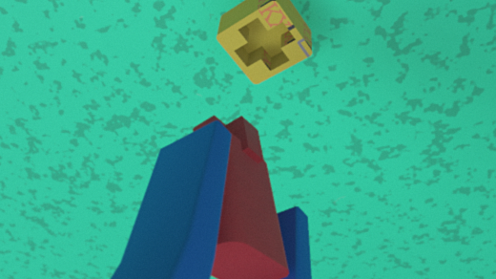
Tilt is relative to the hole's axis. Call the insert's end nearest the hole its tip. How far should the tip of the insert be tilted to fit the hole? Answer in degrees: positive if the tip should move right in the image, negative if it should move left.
+12°

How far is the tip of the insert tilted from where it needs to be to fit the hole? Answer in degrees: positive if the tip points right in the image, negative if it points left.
-12°

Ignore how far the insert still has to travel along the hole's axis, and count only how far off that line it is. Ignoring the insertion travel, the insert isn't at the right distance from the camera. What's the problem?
It's too far from the camera.

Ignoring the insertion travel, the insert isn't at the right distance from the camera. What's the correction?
Bring it closer to the camera.

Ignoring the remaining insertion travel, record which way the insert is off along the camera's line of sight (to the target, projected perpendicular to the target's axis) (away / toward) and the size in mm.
Away, 6.5 mm

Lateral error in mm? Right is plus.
-7.7 mm

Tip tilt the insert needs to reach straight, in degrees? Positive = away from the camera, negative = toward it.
+6°

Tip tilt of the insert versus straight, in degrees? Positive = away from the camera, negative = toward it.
-6°

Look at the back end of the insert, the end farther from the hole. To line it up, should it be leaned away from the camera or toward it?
Toward it
